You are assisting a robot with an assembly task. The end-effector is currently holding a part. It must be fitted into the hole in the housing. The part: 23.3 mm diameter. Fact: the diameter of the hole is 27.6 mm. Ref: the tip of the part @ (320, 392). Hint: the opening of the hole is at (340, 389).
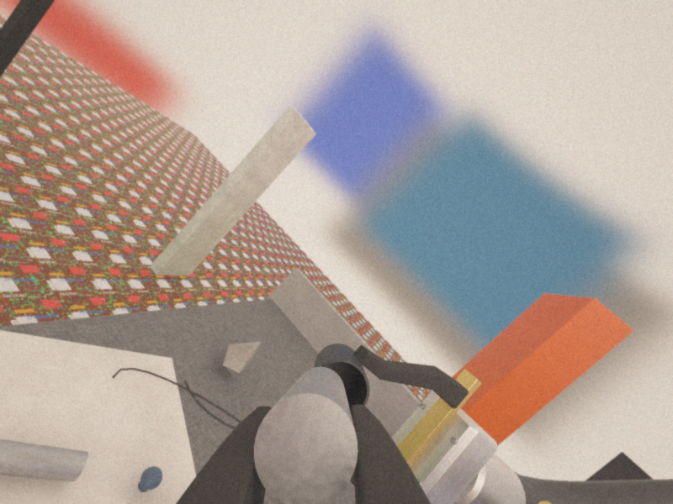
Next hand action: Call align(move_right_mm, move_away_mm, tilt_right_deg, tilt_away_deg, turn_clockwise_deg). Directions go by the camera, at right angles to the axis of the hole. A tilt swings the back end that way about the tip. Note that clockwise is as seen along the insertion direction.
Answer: align(9.8, 2.7, 0, 10, 0)
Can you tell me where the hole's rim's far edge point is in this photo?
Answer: (340, 417)
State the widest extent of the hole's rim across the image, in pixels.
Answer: 56 px
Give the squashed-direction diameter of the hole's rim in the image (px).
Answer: 54 px
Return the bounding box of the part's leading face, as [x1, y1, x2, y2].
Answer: [295, 366, 344, 419]
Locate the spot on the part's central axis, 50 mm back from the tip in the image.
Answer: (314, 415)
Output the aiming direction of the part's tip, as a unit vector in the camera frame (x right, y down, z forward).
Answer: [-0.01, 0.26, 0.97]
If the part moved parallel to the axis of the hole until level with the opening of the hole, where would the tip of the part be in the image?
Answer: (320, 384)
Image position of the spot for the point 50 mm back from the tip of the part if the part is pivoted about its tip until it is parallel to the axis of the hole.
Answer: (315, 442)
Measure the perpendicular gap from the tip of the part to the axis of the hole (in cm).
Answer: 1.0 cm
